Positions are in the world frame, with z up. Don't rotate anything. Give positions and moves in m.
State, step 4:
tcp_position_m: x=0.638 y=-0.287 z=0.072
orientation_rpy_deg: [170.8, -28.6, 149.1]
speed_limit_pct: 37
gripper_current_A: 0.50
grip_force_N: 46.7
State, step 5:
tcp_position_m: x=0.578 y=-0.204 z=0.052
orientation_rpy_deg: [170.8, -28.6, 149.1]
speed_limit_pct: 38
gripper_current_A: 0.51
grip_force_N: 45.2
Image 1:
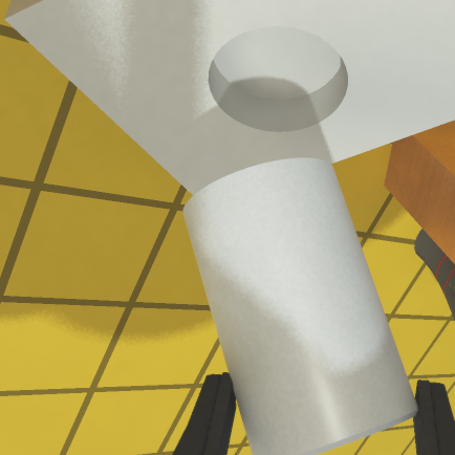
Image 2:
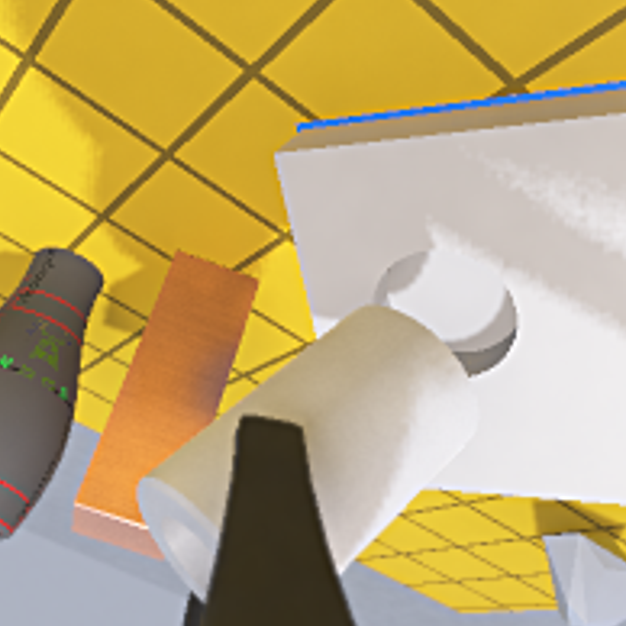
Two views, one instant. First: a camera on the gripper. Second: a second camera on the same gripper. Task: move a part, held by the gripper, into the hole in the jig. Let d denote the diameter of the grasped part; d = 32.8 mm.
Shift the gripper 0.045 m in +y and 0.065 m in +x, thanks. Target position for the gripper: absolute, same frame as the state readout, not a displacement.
x=0.643 y=-0.159 z=0.052
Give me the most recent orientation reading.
[170.8, -28.6, 149.1]
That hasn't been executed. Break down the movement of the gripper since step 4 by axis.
x=-0.060 y=0.083 z=-0.020
